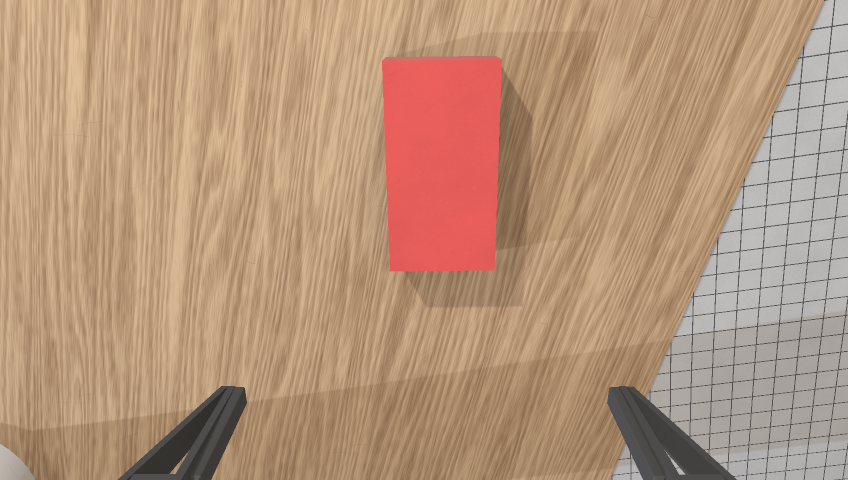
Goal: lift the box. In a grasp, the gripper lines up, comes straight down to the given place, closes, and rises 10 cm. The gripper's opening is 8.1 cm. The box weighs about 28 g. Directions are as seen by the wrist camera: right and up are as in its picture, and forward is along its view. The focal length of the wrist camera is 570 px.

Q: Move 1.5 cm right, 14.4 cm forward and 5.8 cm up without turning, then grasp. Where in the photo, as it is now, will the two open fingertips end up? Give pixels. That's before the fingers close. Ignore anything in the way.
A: [371, 190] and [541, 190]

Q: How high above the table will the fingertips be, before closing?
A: 0.9 cm

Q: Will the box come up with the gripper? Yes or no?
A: Yes
